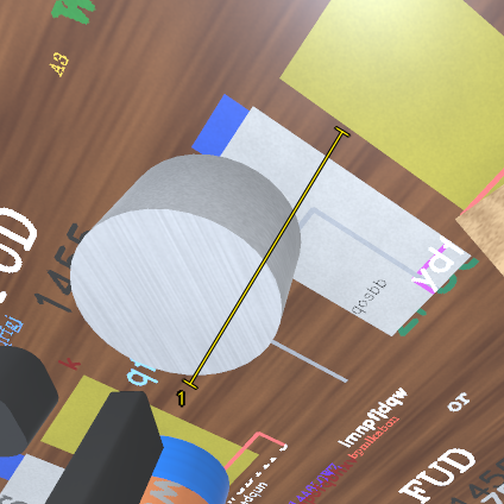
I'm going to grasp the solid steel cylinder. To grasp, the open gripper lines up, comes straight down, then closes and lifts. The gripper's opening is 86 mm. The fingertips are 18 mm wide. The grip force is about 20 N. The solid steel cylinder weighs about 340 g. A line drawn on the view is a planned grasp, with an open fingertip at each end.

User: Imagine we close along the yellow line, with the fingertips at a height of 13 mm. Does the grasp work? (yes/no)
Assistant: yes
